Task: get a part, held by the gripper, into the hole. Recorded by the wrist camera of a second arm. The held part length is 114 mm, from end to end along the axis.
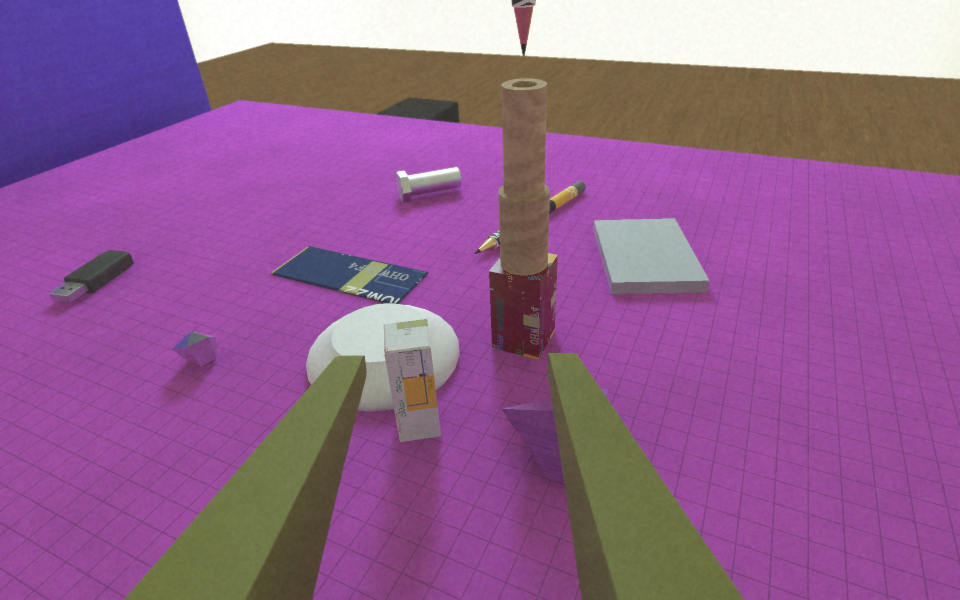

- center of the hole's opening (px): (524, 84)
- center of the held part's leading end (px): (523, 55)
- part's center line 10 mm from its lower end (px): (523, 22)
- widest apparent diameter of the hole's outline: 25 px
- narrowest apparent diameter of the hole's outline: 6 px
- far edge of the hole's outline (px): (524, 81)
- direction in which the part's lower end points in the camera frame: [0.05, 0.82, 0.56]
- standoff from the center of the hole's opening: 9 mm
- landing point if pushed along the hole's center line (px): (523, 83)
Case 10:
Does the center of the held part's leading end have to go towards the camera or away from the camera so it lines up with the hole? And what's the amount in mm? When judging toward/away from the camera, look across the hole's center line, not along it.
0 mm
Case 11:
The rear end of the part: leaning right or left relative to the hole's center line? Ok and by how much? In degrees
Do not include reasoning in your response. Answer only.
0°
